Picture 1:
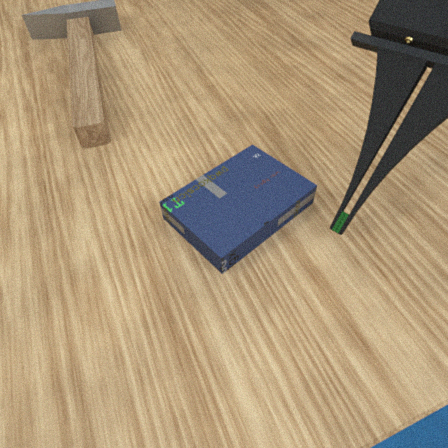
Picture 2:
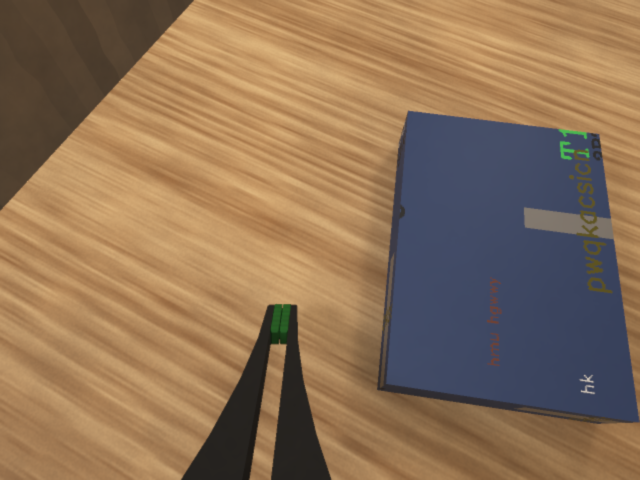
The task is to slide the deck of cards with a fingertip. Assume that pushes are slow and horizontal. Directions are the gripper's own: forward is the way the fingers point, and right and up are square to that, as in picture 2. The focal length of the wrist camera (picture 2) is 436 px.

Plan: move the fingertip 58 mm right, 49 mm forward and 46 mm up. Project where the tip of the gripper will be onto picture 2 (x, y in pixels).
[446, 133]

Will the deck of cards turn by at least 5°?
Yes

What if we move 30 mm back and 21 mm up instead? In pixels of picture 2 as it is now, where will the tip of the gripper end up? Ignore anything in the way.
[271, 298]

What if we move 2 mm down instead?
[283, 316]

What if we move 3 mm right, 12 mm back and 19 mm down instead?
[292, 387]
